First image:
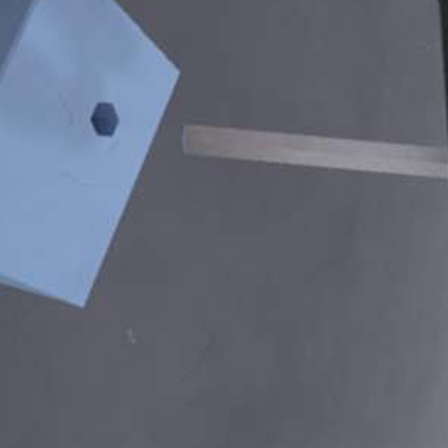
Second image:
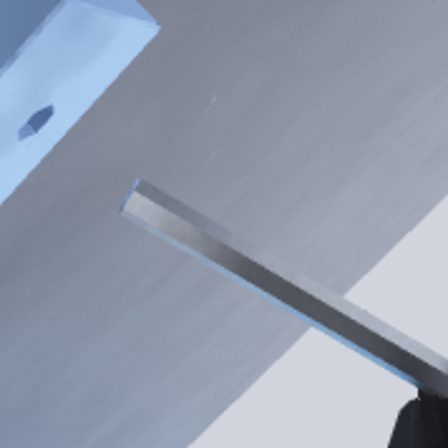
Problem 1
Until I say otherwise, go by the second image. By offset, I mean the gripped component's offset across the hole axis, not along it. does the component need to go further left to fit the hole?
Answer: yes
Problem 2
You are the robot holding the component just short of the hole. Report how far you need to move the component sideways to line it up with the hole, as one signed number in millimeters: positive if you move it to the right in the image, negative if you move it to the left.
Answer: -1.7 mm
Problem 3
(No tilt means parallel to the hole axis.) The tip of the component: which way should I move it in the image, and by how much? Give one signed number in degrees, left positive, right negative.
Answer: -17°
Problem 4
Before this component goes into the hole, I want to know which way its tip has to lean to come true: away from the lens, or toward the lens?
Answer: Away from the lens
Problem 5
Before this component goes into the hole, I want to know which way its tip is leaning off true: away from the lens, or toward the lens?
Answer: Toward the lens
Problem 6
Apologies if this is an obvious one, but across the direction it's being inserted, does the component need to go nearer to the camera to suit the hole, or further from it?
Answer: nearer
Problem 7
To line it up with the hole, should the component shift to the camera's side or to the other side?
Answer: the camera's side
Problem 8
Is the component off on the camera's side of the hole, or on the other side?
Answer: the other side
